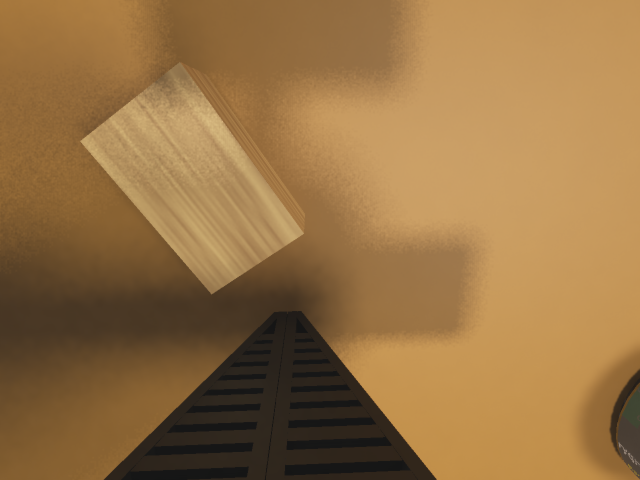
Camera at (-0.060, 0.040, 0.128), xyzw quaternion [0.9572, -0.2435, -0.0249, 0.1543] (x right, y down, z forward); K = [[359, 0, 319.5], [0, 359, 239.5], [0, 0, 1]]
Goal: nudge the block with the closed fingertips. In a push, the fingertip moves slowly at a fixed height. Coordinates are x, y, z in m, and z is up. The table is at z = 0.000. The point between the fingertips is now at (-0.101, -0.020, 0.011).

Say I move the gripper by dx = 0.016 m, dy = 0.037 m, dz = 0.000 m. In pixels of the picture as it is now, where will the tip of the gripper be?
(276, 223)

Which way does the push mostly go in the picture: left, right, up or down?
up

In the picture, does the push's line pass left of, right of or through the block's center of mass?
Right of it

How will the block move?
It slides, and turns counterclockwise by about 15° (seen from above).
